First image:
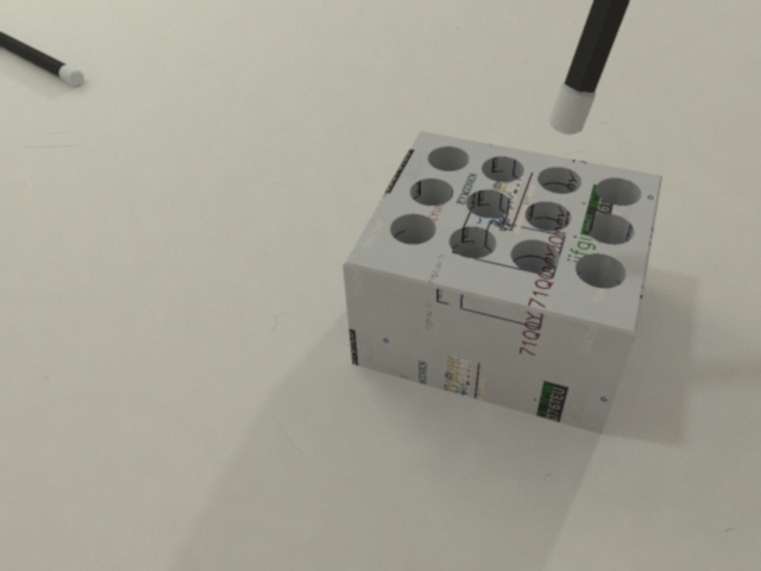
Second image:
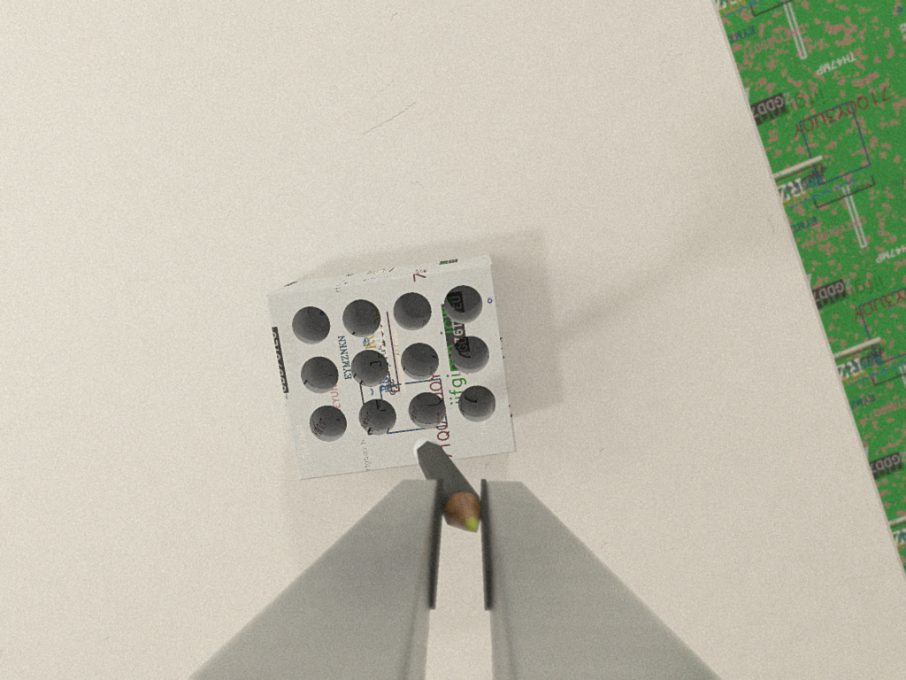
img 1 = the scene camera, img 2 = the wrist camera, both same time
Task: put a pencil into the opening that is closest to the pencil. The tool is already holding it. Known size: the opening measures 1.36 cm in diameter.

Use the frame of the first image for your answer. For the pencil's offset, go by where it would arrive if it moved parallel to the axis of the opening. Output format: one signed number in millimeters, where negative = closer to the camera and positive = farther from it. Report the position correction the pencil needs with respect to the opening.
1.3
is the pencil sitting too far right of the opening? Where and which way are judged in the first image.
yes
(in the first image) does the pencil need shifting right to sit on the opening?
no
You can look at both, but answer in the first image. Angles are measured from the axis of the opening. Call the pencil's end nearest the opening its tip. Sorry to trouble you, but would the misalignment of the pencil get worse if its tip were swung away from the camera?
No
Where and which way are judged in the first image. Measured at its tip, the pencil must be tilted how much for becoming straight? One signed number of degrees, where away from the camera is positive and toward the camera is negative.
+9°
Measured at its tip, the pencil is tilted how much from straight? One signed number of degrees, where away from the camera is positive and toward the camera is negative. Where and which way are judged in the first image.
-9°
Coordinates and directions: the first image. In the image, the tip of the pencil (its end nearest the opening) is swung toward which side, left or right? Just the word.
left
